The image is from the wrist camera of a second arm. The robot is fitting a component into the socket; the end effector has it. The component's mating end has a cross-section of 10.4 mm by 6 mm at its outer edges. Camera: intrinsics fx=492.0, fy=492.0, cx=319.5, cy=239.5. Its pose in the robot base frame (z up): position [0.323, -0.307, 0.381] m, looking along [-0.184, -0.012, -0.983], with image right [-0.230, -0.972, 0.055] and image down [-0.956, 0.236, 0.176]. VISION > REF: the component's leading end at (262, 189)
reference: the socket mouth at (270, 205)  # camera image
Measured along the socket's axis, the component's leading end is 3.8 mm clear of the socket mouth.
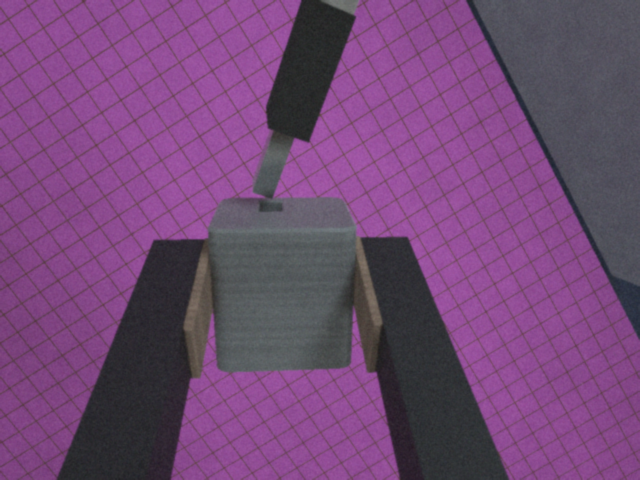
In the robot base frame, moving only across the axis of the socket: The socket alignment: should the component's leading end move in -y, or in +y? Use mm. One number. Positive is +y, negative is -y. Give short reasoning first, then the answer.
Move right ≈ 2.3 mm, along [-0.23, -0.97, -0.05]
Move away from the camera ≈ -3.6 mm, along [0.17, 0.02, -0.99]
y: 2.3 × -0.97 + -3.6 × 0.02 = -2.3 mm
=> -2.3
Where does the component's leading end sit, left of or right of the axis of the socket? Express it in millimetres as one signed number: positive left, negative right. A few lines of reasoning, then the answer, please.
Leading end at (262, 189), socket at (270, 205)
Gap along the axis ≈ 3.8 mm
Pushed straight in, it lands at (262, 202)
Its miss has a component of 8.2 px left
Scale that way ≈ 3.52 px/mm
Offset = 8.2 / 3.52 = 2.3 mm
=> 2.3
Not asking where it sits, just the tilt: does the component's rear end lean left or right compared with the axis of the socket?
Right
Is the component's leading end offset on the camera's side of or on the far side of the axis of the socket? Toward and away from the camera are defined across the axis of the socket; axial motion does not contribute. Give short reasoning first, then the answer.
Leading end at (262, 189), socket at (270, 205)
Gap along the axis ≈ 3.8 mm
Pushed straight in, it lands at (262, 202)
Its miss has a component of 3.3 px away from the camera
Scale that way ≈ 0.92 px/mm
Offset = 3.3 / 0.92 = 3.6 mm
=> Far side
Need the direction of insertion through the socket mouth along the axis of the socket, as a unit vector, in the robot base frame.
[-0.96, 0.23, -0.16]
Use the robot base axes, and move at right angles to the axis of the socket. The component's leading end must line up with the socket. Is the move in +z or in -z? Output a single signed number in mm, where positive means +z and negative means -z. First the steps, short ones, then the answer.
Move right ≈ 2.3 mm, along [-0.23, -0.97, -0.05]
Move away from the camera ≈ -3.6 mm, along [0.17, 0.02, -0.99]
z: 2.3 × -0.05 + -3.6 × -0.99 = 3.4 mm
=> 3.4
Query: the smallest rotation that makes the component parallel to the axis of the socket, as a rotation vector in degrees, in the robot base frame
[-2, 5, 20]
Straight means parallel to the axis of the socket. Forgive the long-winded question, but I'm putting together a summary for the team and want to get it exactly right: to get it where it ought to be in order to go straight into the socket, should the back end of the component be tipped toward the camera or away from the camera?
Away
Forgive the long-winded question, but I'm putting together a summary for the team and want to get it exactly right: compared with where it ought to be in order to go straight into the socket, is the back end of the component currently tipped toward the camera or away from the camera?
Toward
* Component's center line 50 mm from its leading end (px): (325, 10)
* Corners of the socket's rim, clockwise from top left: (259, 201), (282, 200), (282, 211), (258, 211)
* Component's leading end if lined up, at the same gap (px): (270, 192)
